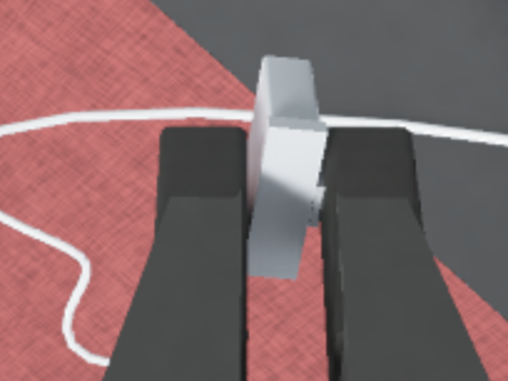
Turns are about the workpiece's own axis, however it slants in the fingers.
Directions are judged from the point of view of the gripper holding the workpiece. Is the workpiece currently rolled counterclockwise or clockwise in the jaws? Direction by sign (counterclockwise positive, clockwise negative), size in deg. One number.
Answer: -8
